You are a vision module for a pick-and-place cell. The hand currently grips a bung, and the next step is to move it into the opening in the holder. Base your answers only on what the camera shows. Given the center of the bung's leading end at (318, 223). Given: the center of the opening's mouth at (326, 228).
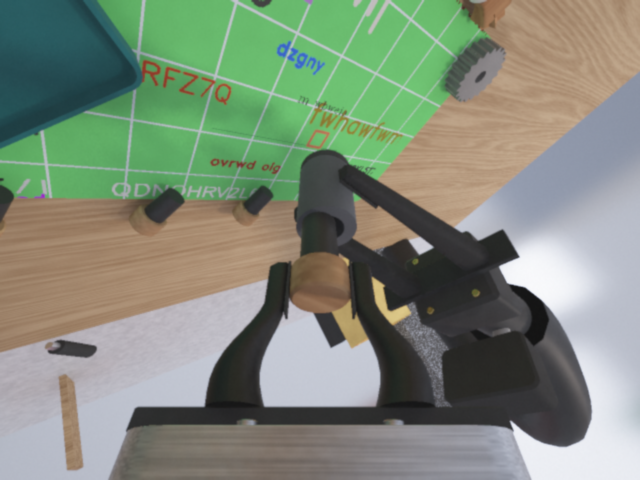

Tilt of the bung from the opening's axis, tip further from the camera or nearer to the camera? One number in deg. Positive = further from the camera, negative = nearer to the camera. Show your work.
Tip at (318, 223)
30 mm back along its center line: (319, 279)
If it were straight, that would be at (318, 279)
The difference has a component of 0.0 px further from the camera
At about 1.42 px/mm, that's 0.0 / 1.42 = 0.0 mm
Its rear end leans asin(0.0 / 30) = 0° that way
=> 0

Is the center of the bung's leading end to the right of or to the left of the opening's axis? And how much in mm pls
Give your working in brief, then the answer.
Tip at (318, 223), opening at (326, 228)
Gap along the axis ≈ 0.3 mm
Pushed straight in, it lands at (318, 223)
Its miss has a component of 7.7 px to the left
Scale that way ≈ 2.16 px/mm
Offset = 7.7 / 2.16 = 3.6 mm
=> 3.6 mm left

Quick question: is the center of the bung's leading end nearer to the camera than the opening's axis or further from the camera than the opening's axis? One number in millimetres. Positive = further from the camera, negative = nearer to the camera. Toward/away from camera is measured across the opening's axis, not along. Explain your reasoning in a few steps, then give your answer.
Tip at (318, 223), opening at (326, 228)
Gap along the axis ≈ 0.3 mm
Pushed straight in, it lands at (318, 223)
Its miss has a component of 5.3 px nearer to the camera
Scale that way ≈ 1.5 px/mm
Offset = 5.3 / 1.5 = 3.5 mm
=> -3.5
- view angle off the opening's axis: 47°
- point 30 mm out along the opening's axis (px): (327, 283)
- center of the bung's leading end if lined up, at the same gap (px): (326, 229)
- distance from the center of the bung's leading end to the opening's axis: 5.0 mm
